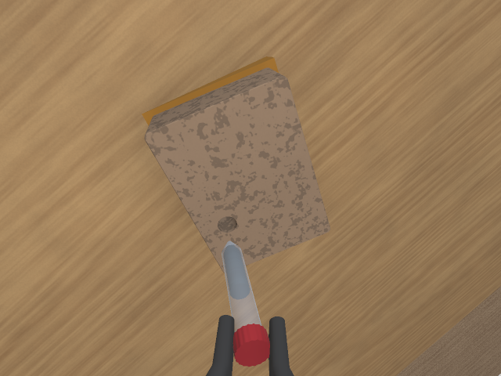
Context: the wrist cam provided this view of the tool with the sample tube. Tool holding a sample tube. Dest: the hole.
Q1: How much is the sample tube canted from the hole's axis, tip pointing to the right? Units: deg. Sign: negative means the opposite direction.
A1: -1
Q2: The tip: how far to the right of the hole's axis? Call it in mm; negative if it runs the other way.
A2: -0.5
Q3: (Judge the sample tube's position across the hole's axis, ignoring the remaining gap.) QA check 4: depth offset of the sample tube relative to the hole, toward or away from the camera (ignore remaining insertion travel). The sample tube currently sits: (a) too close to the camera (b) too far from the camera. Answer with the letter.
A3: b
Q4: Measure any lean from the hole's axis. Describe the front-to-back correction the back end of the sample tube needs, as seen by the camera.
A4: Leaning away from the camera
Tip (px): [229, 242]
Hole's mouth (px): [227, 224]
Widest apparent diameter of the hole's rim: 20 px
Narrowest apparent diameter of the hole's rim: 16 px
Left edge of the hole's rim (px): [217, 226]
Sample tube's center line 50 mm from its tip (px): [247, 324]
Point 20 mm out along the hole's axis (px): [231, 249]
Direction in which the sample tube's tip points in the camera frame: [-0.18, -0.40, 0.90]
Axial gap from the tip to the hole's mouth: 10.8 mm
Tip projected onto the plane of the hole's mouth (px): [227, 230]
